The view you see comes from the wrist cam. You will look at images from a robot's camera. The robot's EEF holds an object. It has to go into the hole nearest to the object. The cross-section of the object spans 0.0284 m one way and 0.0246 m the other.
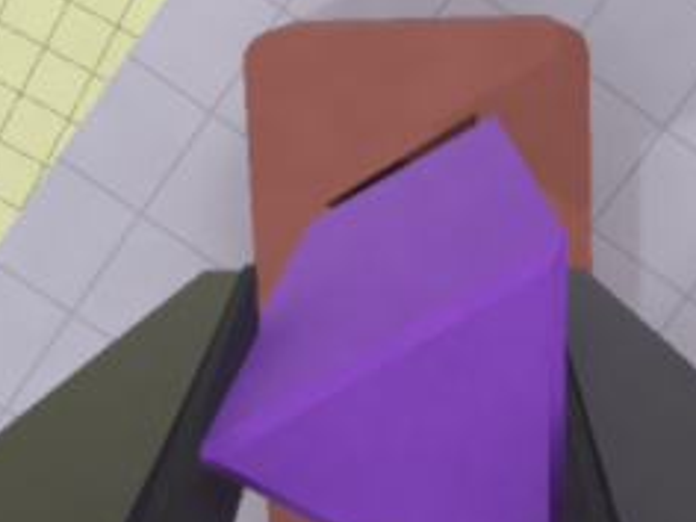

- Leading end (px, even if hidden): x=433, y=220
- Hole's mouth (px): x=427, y=201
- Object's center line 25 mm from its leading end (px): x=434, y=256
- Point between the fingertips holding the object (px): x=395, y=339
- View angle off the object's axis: 10 deg
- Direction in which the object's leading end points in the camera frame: [-0.05, -0.13, 0.99]
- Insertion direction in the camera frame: [-0.04, -0.16, 0.99]

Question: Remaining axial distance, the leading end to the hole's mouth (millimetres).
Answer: Can't tell exactly when looking along the axis: about 27 to 50 mm. A look from the side would help.
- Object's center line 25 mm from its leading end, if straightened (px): x=431, y=262
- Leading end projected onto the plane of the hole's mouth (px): x=436, y=169
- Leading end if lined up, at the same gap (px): x=421, y=259

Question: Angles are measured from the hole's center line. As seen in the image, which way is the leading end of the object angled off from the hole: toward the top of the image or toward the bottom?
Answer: bottom

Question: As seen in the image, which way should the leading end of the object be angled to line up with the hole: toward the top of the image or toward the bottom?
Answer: top

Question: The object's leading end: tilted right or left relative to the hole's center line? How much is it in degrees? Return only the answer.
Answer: 1 deg left

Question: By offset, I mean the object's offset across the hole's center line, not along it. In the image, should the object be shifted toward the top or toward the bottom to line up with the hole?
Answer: Toward the bottom

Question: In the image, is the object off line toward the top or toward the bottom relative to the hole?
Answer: Toward the top

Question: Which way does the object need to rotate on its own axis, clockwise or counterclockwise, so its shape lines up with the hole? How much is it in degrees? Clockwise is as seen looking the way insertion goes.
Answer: 1 deg counterclockwise
